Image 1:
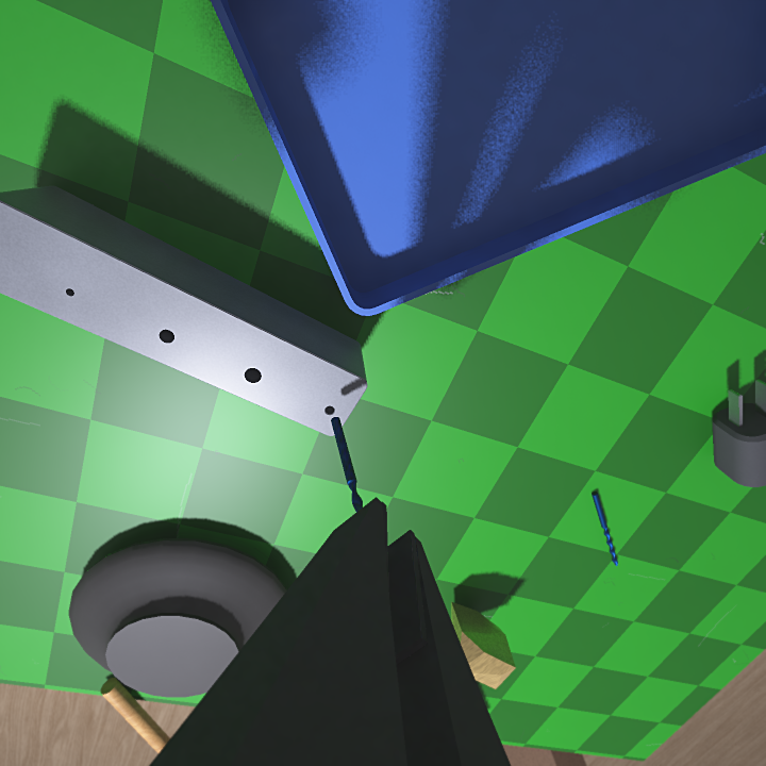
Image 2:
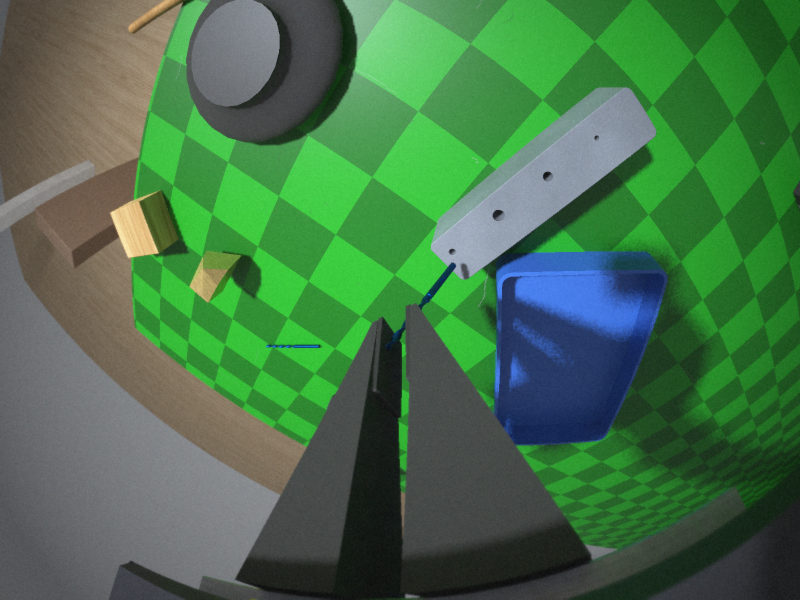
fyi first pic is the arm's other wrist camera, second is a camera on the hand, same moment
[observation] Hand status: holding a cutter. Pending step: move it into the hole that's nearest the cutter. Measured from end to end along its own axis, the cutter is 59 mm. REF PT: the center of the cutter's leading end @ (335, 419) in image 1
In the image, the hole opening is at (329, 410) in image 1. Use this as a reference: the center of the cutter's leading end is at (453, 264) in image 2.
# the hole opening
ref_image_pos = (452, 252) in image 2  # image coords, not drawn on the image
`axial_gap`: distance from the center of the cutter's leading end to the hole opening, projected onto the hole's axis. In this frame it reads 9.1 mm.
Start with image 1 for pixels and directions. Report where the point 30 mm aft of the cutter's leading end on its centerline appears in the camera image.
(354, 492)

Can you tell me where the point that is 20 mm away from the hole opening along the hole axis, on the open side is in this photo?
(330, 441)

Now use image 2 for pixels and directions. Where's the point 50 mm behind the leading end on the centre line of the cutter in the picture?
(400, 332)

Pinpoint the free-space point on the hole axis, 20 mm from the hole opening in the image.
(449, 272)

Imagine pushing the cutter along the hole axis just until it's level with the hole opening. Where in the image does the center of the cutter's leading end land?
(454, 256)

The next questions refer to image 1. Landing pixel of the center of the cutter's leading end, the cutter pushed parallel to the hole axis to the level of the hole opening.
(334, 406)

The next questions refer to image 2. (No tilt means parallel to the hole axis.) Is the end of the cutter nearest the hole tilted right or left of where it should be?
right

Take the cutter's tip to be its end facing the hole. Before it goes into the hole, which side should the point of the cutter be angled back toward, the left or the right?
It should be angled back toward the left.

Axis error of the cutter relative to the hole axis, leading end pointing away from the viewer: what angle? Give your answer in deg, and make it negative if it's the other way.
-7

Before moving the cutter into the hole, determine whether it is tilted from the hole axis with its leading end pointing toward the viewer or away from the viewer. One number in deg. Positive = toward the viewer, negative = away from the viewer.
7

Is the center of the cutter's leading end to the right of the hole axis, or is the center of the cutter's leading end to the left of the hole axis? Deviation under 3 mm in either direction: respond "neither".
neither

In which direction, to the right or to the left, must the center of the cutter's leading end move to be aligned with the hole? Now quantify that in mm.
left, 1 mm

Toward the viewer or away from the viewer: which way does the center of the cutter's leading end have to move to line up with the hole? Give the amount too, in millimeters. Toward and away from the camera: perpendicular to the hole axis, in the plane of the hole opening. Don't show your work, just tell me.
toward, 2 mm

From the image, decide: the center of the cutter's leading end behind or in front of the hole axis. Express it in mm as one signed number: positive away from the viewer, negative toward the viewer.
2
